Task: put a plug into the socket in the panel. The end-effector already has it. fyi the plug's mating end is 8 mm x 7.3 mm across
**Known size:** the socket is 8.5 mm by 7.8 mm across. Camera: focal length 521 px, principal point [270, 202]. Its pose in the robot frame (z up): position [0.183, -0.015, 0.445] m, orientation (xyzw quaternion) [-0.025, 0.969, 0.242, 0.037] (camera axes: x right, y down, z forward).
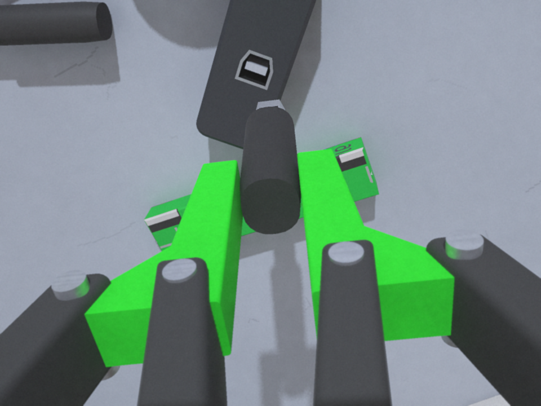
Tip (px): [270, 113]
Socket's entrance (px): [255, 69]
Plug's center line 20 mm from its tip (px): [270, 144]
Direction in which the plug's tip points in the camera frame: [0.00, -0.51, 0.86]
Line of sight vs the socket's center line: 15°
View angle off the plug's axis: 21°
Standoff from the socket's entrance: 20 mm
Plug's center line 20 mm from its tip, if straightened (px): [263, 140]
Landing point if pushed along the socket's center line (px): [276, 92]
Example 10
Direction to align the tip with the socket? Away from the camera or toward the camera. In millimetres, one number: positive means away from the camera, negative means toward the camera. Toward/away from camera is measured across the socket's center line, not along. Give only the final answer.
-4
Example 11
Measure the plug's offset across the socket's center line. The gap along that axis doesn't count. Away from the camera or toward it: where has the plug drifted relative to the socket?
Away from it
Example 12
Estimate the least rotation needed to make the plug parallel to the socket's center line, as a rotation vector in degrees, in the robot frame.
[2, 5, 0]
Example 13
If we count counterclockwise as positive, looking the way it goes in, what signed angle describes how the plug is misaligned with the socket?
26°
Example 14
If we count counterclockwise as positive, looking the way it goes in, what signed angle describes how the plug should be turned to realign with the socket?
-26°
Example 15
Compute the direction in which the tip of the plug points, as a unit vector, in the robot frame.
[0.09, -0.04, -1.00]
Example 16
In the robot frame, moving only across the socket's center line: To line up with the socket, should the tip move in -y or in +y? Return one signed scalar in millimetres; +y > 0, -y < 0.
-7
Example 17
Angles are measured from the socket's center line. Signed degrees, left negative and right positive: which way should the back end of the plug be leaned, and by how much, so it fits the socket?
-5°
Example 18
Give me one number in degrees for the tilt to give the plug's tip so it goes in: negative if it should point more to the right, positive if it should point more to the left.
-5°
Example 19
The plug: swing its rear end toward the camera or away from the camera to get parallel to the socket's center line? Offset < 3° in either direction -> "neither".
neither
